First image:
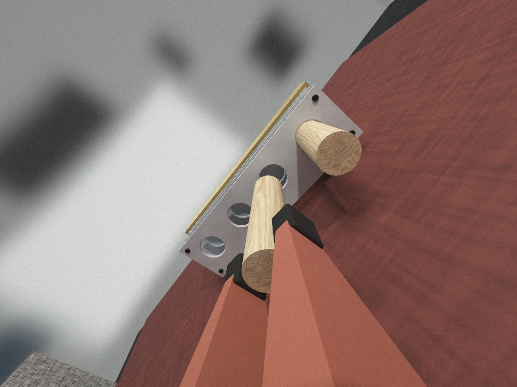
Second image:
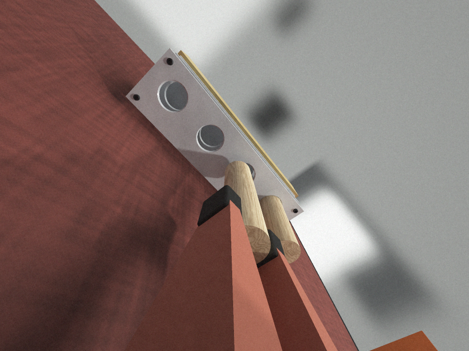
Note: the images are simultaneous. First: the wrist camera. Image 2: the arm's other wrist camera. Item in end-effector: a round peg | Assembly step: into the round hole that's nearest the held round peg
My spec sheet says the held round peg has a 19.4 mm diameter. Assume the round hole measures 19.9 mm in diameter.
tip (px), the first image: [268, 188]
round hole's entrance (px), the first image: [273, 178]
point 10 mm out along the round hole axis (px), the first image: [274, 183]
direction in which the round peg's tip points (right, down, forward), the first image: [0.04, -0.38, 0.93]
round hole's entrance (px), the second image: [242, 174]
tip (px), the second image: [237, 172]
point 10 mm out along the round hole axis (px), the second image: [242, 179]
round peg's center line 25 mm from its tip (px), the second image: [239, 186]
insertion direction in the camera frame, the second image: [0.00, -0.39, 0.92]
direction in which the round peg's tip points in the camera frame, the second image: [-0.02, -0.36, 0.93]
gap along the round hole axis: 7.8 mm
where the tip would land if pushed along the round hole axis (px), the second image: [237, 169]
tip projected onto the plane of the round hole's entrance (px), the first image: [267, 184]
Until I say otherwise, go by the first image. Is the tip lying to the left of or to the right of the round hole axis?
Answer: left
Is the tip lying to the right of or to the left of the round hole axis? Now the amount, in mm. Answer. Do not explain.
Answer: left, 4.6 mm
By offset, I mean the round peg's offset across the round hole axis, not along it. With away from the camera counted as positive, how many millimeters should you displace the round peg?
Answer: -4.2 mm
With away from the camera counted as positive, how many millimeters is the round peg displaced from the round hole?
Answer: 4.2 mm
